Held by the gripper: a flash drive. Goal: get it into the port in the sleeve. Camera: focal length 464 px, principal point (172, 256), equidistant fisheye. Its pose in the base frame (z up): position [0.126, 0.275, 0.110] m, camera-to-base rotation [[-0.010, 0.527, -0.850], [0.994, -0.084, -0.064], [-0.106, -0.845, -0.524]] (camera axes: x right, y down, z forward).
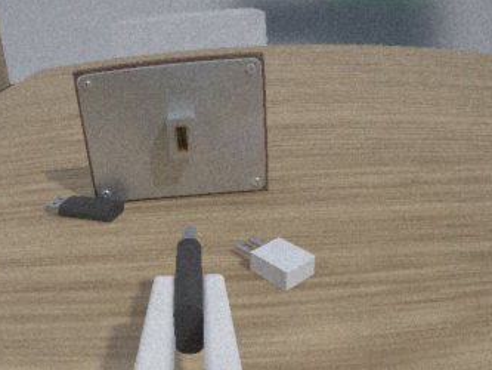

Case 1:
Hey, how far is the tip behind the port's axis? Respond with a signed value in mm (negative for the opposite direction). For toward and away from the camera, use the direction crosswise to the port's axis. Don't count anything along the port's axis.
9.2
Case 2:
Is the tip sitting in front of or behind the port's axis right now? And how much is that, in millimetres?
behind, 9.2 mm
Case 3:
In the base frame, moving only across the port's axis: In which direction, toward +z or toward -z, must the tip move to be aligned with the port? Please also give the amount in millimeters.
+z, 9.6 mm
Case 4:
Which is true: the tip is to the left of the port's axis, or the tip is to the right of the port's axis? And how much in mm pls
right, 4.2 mm
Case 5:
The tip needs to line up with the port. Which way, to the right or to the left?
left
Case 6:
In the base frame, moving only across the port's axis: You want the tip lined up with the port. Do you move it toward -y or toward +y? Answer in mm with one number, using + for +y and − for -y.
-3.1
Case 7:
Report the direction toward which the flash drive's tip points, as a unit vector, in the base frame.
[-1.00, 0.02, 0.00]
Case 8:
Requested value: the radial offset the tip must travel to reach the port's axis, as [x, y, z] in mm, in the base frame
[-0.1, -3.1, 9.6]
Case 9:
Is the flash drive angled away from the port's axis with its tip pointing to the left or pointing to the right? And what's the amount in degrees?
0 degrees
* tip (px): (189, 241)
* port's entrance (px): (182, 138)
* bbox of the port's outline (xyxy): [175, 126, 188, 150]
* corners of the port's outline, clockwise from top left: (175, 127), (185, 126), (188, 150), (178, 150)
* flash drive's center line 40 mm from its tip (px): (189, 316)
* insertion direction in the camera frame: [0.03, -0.53, 0.85]
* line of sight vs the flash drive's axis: 30 degrees
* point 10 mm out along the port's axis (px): (181, 145)
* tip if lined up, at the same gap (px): (177, 217)
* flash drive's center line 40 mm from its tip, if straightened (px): (189, 316)
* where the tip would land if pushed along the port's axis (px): (189, 156)
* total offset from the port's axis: 10.1 mm
